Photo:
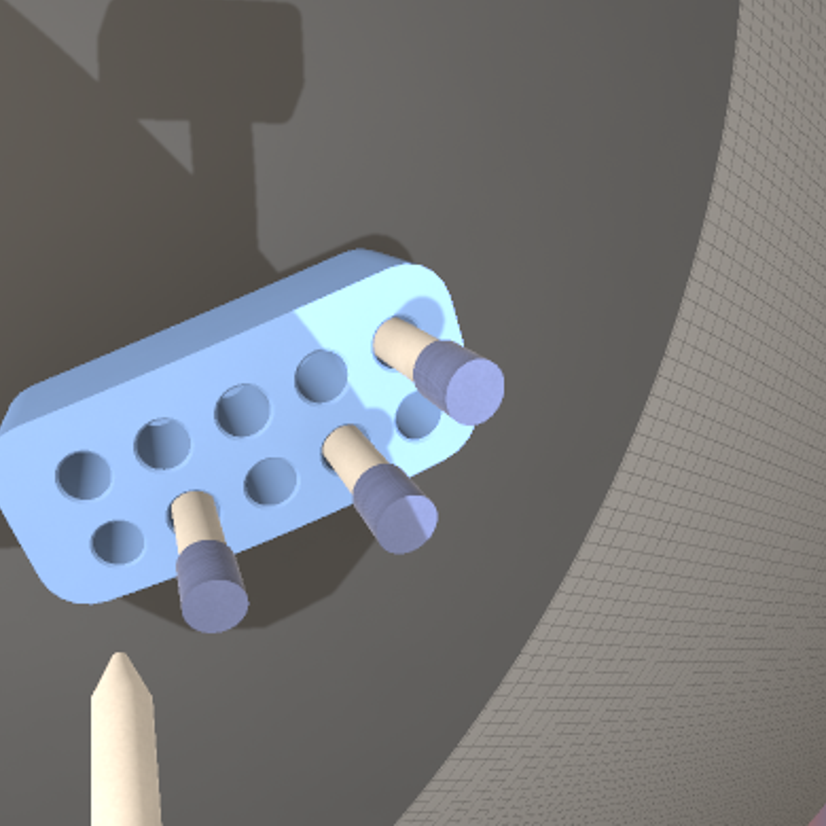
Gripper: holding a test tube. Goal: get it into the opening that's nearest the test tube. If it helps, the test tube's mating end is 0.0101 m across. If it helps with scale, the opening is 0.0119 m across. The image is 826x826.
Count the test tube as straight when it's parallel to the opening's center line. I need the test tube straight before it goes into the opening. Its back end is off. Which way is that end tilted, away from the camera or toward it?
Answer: Away from the camera.
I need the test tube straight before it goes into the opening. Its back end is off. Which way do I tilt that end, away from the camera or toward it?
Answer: Toward the camera.
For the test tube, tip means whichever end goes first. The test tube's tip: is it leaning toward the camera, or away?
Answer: toward
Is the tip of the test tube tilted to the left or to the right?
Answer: The tip is tilted to the left.
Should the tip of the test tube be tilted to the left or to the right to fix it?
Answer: The tip should be tilted to the right.
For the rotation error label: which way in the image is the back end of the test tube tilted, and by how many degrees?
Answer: Right, 2°
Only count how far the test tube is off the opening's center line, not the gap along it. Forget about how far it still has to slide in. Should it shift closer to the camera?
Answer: No
